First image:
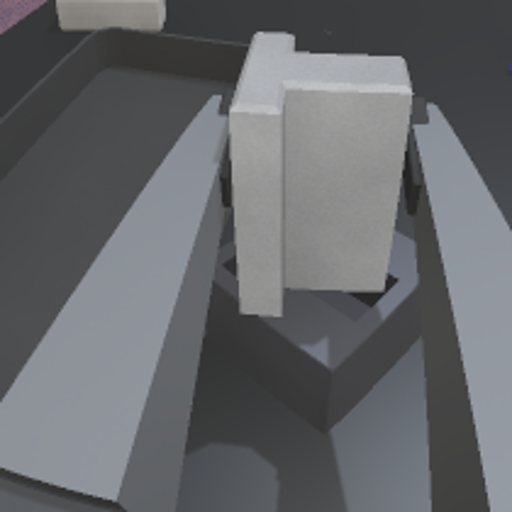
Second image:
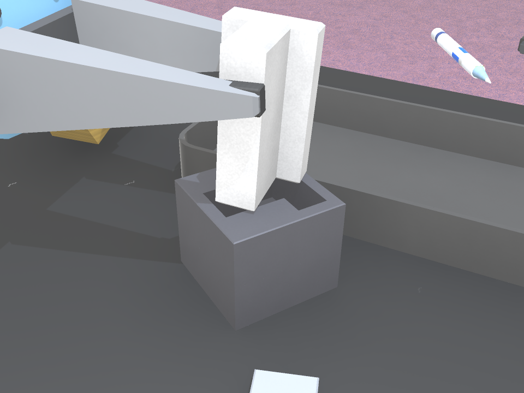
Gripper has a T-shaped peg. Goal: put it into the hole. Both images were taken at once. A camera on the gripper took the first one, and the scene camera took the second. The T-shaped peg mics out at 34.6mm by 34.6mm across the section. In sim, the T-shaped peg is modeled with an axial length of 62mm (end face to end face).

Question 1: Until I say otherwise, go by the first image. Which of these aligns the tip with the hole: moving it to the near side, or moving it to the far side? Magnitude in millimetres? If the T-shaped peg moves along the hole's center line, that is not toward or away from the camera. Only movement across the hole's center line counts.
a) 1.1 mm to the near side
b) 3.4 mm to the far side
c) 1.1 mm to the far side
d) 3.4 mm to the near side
b
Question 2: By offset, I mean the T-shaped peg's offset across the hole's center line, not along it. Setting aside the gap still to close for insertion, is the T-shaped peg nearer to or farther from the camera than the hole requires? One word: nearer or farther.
nearer
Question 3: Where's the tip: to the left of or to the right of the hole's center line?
Left
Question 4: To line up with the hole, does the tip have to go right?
Yes
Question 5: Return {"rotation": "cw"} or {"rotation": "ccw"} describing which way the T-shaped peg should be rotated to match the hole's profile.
{"rotation": "cw"}
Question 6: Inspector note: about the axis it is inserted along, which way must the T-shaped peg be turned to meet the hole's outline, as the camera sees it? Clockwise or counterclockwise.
clockwise
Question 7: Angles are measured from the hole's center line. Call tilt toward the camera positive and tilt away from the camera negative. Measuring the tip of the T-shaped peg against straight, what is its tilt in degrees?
+4°
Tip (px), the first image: (315, 271)
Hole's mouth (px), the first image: (321, 264)
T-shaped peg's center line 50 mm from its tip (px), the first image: (323, 116)
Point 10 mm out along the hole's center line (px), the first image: (323, 241)
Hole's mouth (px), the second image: (257, 190)
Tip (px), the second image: (251, 184)
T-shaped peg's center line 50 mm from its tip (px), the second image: (259, 62)
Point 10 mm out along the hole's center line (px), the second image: (257, 168)
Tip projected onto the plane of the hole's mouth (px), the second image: (251, 187)
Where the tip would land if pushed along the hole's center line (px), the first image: (315, 273)
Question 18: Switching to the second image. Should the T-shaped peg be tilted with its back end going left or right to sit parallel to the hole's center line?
Left
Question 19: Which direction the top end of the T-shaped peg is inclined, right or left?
It is inclined to the right.
